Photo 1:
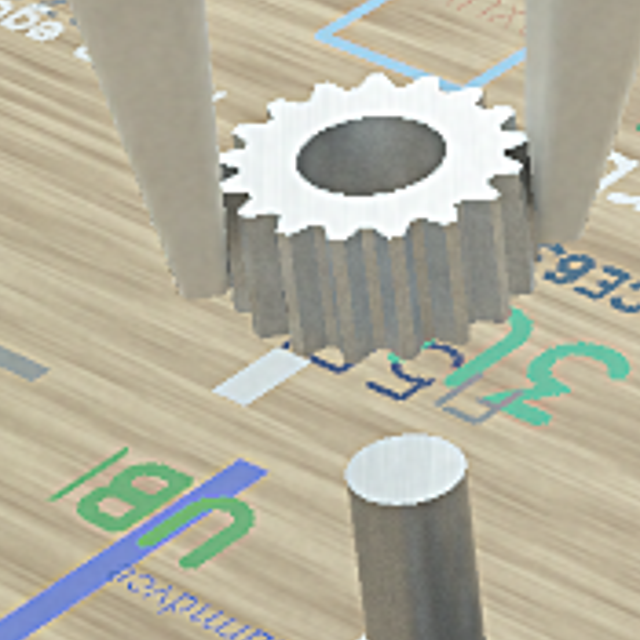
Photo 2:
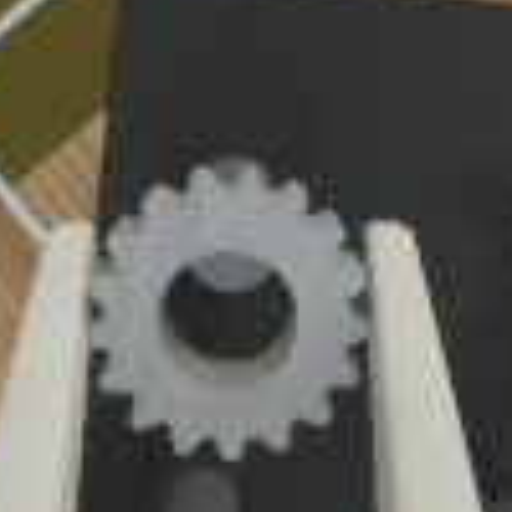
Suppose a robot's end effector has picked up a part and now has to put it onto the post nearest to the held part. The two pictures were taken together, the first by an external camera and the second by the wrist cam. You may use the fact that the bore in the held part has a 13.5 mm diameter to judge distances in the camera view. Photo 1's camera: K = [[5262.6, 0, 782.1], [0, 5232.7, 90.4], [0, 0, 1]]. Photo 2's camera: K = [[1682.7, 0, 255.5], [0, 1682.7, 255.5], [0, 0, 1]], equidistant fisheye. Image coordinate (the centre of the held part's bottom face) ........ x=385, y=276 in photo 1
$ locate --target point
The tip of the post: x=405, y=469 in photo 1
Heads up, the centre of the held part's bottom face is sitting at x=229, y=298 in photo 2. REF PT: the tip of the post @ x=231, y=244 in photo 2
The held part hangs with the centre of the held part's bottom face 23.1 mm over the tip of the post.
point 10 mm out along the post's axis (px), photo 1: x=395, y=380
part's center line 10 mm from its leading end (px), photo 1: x=374, y=183
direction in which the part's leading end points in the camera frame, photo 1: [0.06, 0.85, 0.52]
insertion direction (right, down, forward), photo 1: [0.06, 0.85, 0.52]
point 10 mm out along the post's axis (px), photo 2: x=230, y=256
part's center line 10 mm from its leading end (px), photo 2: x=228, y=315
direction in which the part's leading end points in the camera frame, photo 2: [0.00, -0.14, 0.99]
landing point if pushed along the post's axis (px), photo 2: x=232, y=265
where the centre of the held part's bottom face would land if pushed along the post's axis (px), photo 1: x=410, y=484
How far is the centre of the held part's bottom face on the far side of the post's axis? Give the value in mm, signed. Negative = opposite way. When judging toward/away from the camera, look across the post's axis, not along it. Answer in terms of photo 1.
-3
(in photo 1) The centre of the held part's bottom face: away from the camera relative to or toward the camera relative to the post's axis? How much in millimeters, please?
toward, 3 mm
